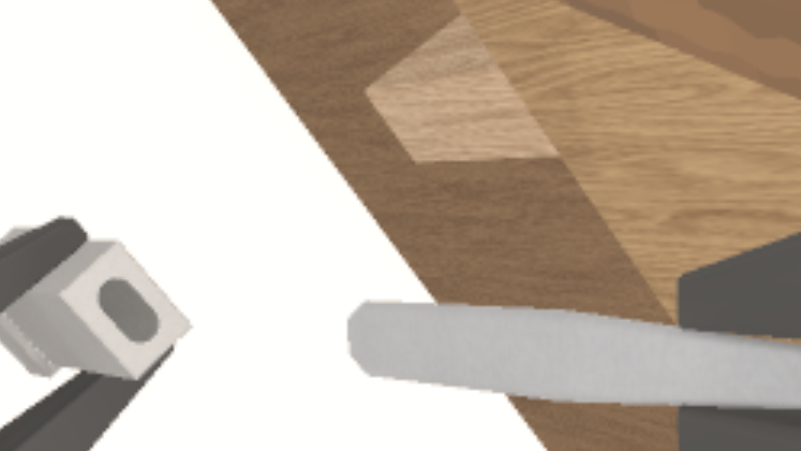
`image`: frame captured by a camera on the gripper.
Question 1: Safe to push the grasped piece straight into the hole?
No. Tilt the grasped piece's tail end 3° away from the camera, pivoting on its leading end. Turn it 37° counterclockwise, as seen from its tail end. Then slide it straight in.

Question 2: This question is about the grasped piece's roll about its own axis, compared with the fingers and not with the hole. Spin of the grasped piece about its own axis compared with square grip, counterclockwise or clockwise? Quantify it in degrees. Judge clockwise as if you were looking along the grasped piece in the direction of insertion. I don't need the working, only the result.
Counterclockwise, 4°

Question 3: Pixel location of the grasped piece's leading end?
x=355, y=337

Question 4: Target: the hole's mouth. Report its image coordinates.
x=128, y=310

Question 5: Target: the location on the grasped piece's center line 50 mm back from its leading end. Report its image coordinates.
x=610, y=360

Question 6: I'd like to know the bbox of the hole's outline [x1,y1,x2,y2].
[97, 278, 158, 342]

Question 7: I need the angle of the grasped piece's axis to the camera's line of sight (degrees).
25°

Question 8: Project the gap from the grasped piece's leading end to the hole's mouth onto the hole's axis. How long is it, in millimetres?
69.0 mm

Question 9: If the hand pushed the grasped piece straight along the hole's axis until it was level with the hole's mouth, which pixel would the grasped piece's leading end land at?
x=124, y=314
